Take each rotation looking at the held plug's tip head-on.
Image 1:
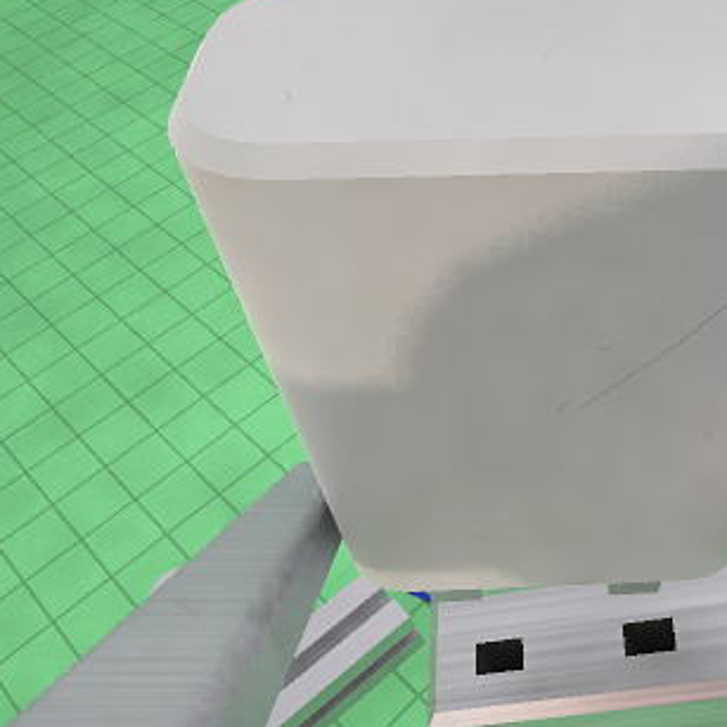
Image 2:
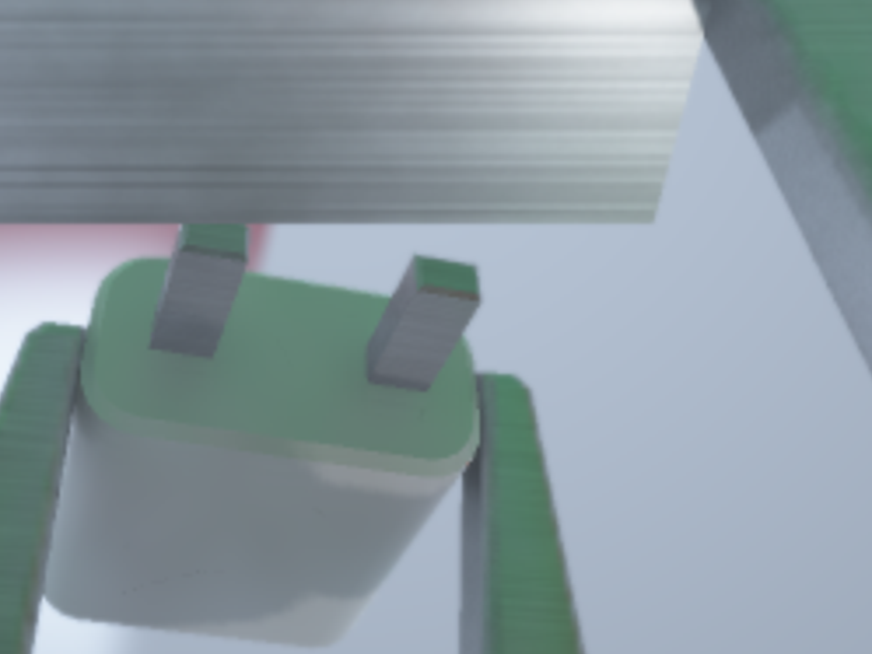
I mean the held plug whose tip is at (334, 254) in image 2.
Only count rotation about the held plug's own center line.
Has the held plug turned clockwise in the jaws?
Yes
